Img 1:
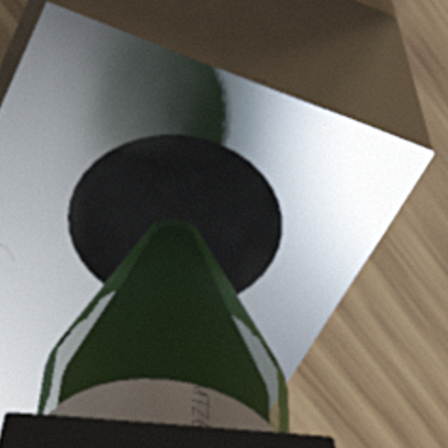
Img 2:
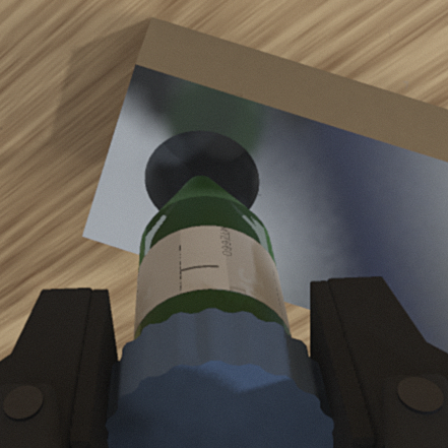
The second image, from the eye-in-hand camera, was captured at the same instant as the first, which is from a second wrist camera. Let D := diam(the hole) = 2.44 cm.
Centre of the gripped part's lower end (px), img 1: (173,238)
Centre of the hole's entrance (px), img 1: (174,224)
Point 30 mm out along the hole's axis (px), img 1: (165,430)
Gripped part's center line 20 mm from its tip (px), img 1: (164,381)
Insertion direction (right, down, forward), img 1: [0.09, -0.42, 0.90]
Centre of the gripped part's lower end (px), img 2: (200,187)
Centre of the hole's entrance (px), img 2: (201,181)
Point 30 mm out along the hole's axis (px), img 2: (193,272)
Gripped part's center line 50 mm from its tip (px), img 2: (214,377)
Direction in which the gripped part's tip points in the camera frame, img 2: [0.07, -0.40, 0.91]
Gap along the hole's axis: 2.4 mm
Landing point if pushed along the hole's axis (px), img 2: (201,181)
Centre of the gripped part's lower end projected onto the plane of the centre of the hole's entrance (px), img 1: (174,224)

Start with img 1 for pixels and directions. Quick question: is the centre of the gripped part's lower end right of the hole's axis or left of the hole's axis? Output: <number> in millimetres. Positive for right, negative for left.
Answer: 0.0

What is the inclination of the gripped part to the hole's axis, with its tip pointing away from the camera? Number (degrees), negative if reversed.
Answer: -4.7

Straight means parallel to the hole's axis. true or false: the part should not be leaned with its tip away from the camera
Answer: false

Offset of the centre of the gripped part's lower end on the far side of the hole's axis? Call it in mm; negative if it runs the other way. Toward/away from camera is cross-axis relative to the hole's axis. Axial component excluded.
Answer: 0.0

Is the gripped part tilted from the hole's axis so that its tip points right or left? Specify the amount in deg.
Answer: Right, 0.6°
